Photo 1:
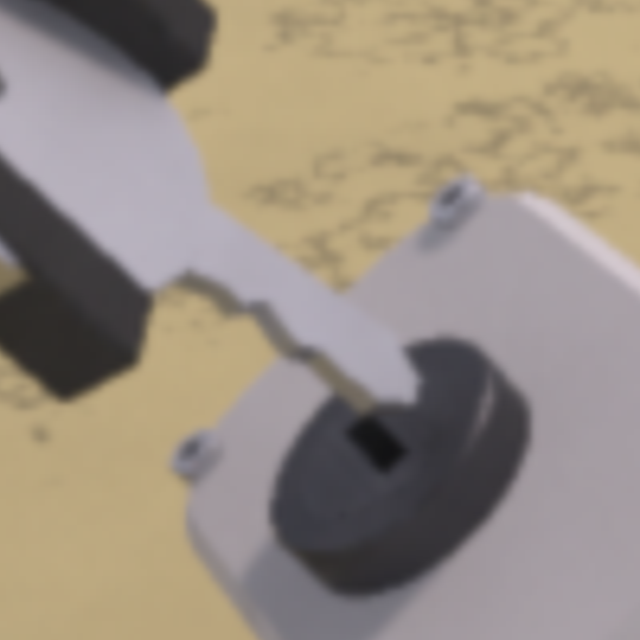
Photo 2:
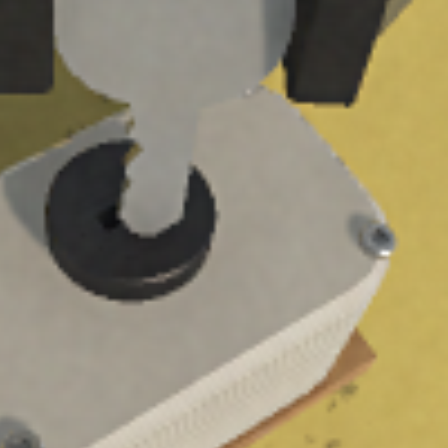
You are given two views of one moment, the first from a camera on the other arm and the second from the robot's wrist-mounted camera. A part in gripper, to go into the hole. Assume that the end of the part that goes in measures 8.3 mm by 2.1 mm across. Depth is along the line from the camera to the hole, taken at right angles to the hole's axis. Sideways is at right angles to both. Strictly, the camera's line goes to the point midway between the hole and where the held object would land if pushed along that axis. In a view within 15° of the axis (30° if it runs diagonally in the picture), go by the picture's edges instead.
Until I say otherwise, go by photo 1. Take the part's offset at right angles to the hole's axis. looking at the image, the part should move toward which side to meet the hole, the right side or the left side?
the left side

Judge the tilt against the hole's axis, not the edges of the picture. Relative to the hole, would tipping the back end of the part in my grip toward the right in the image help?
Yes

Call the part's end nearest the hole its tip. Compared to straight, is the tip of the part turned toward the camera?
Yes

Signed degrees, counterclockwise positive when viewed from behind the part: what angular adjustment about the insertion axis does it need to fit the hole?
+34

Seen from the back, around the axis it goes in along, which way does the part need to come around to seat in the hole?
Counterclockwise
